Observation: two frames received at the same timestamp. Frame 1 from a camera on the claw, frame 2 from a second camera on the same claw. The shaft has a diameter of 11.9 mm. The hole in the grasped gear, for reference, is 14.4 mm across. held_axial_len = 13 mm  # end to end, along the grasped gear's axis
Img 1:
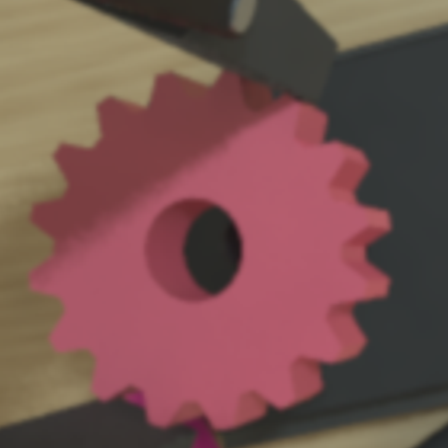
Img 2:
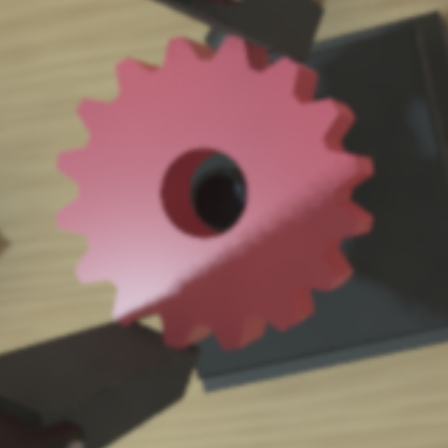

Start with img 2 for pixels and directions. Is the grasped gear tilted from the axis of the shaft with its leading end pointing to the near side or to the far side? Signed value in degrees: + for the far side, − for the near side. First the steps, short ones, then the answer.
If it were straight, the grasped gear would be seen about 20° from end-on
It's seen about 18° from end-on
Its tail end leans 20 - 18 = 2° to the near side, so its leading end points to the far side
Answer: +2
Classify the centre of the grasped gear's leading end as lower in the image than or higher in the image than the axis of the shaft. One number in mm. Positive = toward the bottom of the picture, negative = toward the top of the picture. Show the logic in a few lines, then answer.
Leading end at (230, 192), shaft at (219, 201)
Gap along the axis ≈ 2.7 mm
Pushed straight on, it lands at (235, 192)
Its miss has a component of 8.4 px toward the top of the picture
Scale that way ≈ 5.77 px/mm
Offset = 8.4 / 5.77 = 1.5 mm
Answer: -1.5
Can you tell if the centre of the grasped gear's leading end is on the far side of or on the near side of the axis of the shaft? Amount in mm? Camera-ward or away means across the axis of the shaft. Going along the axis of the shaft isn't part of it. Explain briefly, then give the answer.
Img 2: leading end at (230, 192), shaft at (219, 201)
Img 1: leading end at (228, 250), shaft at (253, 240)
Let g be the gap along the axis, d the offset away from img 2's camera, and s the offset downward in img 2
s ≈ -1.5 mm
In img 2 it looks -1.9 mm out along the axis: 0.34 g + 0.94 d + 0.01 s = -1.9
In img 1 it looks 3.7 mm out along the axis: 0.32 g - 0.95 d + 0.04 s = 3.7
Solving: g = 2.8 mm, d = -3.0 mm
Answer: Near side, 3.0 mm
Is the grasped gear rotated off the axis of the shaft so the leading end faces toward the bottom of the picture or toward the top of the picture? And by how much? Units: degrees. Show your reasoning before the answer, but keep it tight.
Leading end at (230, 192)
10 mm back along its center line: (210, 193)
If it were straight, that would be at (209, 192)
The difference has a component of 0.6 px toward the bottom of the picture
At about 6.24 px/mm, that's 0.6 / 6.24 = 0.1 mm
Its tail end leans asin(0.1 / 10) = 1° that way, so its leading end points toward the top of the picture
Answer: Up, 1°
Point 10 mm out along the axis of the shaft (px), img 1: (231, 240)
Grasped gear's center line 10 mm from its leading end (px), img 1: (202, 250)
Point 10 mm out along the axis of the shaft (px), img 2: (197, 201)
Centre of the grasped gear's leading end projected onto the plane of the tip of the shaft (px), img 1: (234, 250)
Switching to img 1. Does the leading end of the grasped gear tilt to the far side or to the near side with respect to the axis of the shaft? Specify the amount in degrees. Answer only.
Near side, 1°
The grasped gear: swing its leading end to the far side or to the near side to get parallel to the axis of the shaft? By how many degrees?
Far side, 1°
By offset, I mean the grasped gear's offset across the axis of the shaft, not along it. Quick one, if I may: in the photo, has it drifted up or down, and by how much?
Down, 1.5 mm
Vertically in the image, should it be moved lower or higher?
Higher
